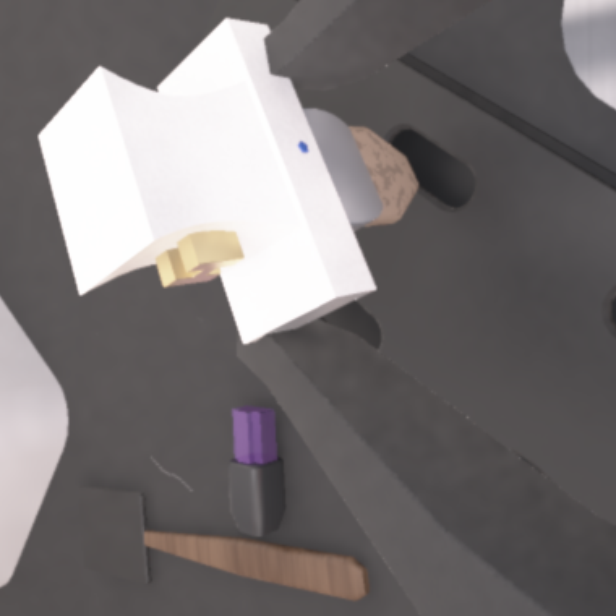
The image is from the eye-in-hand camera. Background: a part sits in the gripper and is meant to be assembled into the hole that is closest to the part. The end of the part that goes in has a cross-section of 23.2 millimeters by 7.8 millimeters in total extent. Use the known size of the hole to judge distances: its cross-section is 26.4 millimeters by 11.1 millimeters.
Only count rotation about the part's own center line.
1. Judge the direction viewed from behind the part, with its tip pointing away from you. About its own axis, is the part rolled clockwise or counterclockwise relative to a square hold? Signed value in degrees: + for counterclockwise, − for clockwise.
27.3
